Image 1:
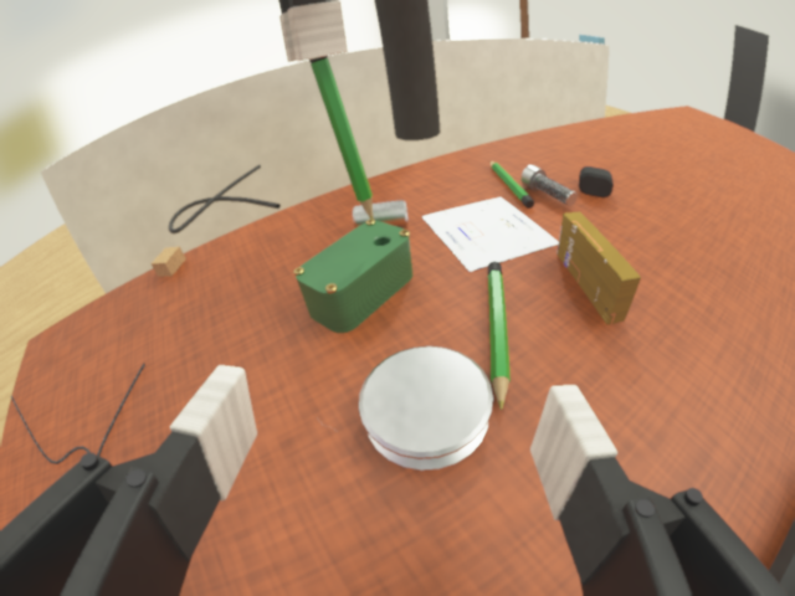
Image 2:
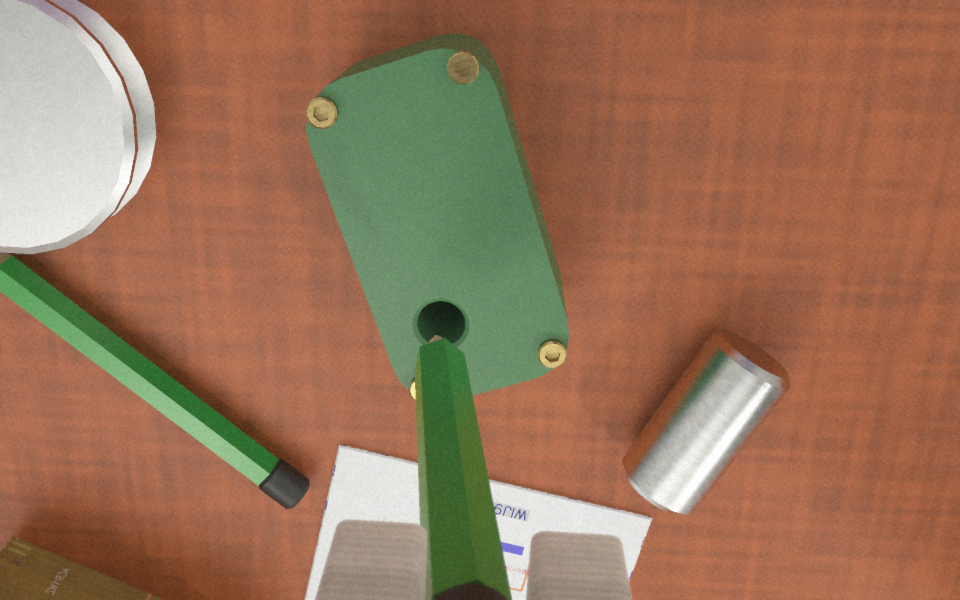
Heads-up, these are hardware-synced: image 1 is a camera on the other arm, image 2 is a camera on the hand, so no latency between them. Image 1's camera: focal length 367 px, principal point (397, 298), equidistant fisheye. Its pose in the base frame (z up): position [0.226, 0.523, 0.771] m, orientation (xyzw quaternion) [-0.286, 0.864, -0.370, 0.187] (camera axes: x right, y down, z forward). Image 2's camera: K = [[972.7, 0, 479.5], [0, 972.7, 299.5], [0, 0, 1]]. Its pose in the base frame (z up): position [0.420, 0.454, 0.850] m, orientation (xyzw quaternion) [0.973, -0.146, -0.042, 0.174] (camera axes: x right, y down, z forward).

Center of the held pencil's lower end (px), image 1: (372, 221)
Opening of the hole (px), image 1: (381, 240)
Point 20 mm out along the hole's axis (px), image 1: (377, 214)
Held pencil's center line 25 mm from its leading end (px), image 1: (361, 186)
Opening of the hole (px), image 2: (440, 325)
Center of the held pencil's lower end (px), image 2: (436, 337)
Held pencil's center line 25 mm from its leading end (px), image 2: (441, 375)
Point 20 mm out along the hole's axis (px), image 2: (434, 360)
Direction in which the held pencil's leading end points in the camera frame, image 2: [-0.08, -0.26, 0.96]
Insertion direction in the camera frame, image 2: [0.03, -0.35, 0.94]
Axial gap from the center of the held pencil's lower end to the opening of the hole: 16.9 mm
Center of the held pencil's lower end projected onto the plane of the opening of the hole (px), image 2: (442, 309)
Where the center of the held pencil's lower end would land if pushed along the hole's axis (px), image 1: (376, 242)
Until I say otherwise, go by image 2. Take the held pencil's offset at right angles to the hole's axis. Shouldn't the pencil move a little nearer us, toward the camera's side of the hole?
No
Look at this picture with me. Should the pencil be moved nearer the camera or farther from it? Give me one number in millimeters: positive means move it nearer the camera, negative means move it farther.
-4.0 mm
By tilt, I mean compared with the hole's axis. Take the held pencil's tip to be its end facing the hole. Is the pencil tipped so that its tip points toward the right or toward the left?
Its tip points toward the left.
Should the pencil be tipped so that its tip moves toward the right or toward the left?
Its tip should move toward the right.
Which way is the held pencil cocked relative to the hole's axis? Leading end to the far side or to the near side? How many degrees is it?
7° to the far side
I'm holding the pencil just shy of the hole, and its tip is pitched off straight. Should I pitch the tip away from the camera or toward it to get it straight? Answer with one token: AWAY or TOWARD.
TOWARD
